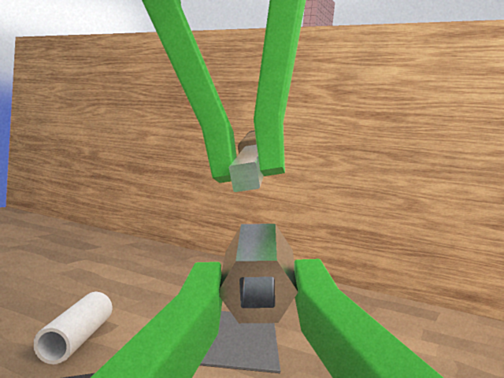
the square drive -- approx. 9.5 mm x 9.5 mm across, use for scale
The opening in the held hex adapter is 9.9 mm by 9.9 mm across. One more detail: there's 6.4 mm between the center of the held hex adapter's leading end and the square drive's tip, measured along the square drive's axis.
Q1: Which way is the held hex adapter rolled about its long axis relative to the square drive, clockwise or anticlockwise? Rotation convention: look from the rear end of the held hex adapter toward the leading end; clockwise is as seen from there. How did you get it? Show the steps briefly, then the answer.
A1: Across its leading end, its midline runs from [227, 251] to [290, 250]
Matched to the square drive, that would run from [228, 255] to [290, 246]
So it's rolled about 8° clockwise
So: clockwise

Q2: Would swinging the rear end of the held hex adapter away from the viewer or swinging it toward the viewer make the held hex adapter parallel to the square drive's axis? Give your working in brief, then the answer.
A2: If it were straight, the held hex adapter would be seen about 21° from end-on
It's seen about 25° from end-on
Its rear end leans 25 - 21 = 4° away from the viewer, so its leading end points toward the viewer
So: toward

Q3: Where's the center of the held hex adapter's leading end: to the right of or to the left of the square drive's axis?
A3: right

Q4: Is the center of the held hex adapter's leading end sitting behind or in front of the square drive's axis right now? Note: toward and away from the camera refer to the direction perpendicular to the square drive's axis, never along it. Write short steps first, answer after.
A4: Leading end at [259, 250], square drive at [244, 177]
Gap along the axis ≈ 6.4 mm
Pushed straight on, it lands at [260, 244]
Its miss has a component of 59.0 px away from the viewer
Scale that way ≈ 2.75 px/mm
Offset = 59.0 / 2.75 = 21.5 mm
So: behind

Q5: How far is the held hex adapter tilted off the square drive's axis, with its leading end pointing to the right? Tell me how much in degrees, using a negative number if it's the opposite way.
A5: -4
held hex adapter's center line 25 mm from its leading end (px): [257, 287]
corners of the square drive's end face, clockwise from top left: [228, 165], [255, 161], [260, 188], [233, 192]
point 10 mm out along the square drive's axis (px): [241, 183]
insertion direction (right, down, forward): [0.09, -0.22, 0.97]
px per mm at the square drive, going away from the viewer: 2.8
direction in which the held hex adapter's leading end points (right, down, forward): [0.03, -0.30, 0.95]
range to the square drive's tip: 15.8 cm
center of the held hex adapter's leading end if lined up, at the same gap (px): [242, 181]
